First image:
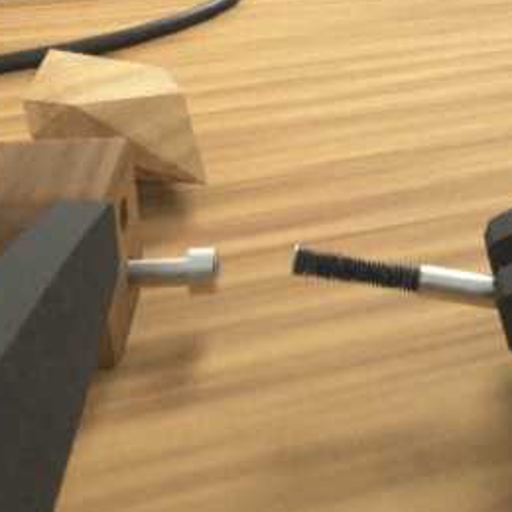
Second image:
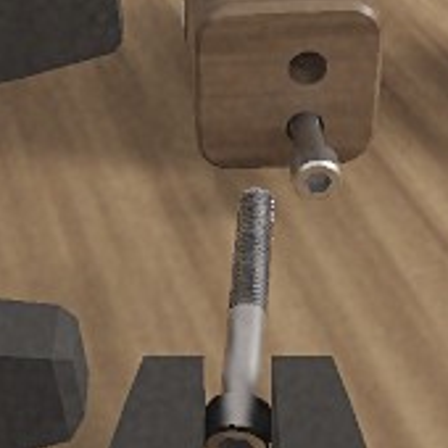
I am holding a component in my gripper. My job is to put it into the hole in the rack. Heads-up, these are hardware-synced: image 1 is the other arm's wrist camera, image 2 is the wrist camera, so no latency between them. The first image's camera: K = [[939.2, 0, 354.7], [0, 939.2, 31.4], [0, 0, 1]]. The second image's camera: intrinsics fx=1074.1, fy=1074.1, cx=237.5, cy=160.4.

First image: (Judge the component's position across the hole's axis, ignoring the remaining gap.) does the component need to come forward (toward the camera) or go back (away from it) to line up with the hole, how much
back, 7.6 mm
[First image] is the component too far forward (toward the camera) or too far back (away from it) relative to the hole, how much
too far forward, 7.6 mm
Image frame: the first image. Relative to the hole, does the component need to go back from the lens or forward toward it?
Back from the lens, 7.6 mm.
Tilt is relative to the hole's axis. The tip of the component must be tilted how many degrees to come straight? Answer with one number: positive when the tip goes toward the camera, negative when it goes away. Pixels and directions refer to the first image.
+4°
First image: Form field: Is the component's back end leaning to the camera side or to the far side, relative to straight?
The back end leans 4° to the camera side.
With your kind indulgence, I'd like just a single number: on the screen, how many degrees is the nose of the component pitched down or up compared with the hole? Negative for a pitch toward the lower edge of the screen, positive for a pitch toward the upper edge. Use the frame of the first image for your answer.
+11°
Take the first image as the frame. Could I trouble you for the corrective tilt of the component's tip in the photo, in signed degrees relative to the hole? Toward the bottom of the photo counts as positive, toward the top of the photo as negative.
+11°
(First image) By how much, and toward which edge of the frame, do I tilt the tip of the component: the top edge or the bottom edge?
11° toward the bottom edge
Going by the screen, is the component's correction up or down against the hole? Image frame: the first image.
The correction is up on the screen.
